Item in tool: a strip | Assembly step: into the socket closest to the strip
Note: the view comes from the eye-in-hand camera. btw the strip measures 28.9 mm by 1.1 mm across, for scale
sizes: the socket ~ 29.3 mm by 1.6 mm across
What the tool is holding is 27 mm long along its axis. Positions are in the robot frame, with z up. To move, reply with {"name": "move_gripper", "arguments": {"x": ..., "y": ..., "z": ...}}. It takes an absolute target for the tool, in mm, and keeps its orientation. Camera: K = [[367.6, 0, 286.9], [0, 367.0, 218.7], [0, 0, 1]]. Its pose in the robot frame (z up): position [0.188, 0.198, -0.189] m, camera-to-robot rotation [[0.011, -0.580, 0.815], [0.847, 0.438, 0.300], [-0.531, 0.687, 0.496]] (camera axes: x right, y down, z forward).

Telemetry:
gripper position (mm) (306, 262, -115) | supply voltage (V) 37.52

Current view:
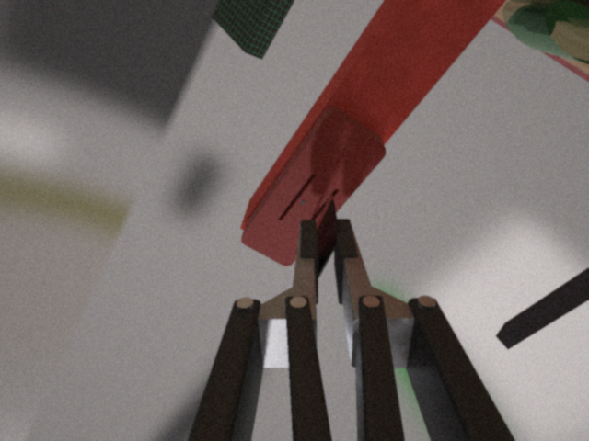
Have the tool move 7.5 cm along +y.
{"name": "move_gripper", "arguments": {"x": 306, "y": 337, "z": -115}}
